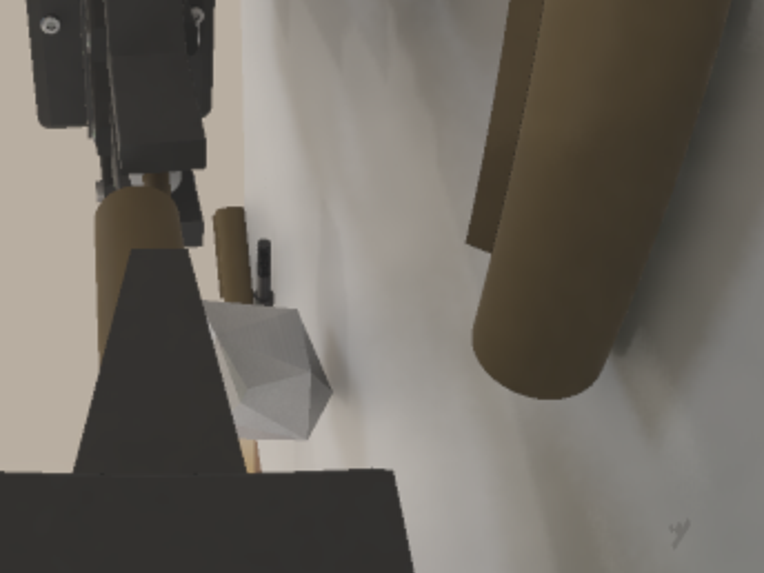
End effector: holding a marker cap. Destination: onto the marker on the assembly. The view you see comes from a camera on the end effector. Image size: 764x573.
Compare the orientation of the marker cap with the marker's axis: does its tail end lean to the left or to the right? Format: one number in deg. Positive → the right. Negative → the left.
-1
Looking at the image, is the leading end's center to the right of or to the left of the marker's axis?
left
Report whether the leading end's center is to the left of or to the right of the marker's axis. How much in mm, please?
left, 4.0 mm
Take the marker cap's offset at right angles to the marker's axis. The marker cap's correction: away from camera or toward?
Away from the camera.
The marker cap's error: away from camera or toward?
Toward the camera.
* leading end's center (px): (136, 219)
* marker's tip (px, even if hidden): (162, 216)
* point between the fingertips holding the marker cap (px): (159, 318)
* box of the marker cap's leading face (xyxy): [94, 184, 178, 251]
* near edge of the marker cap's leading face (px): (131, 184)
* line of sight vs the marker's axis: 41°
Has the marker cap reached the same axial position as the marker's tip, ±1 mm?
yes
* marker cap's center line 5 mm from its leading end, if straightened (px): (139, 240)
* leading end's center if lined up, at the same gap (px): (163, 218)
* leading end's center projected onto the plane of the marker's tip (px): (136, 216)
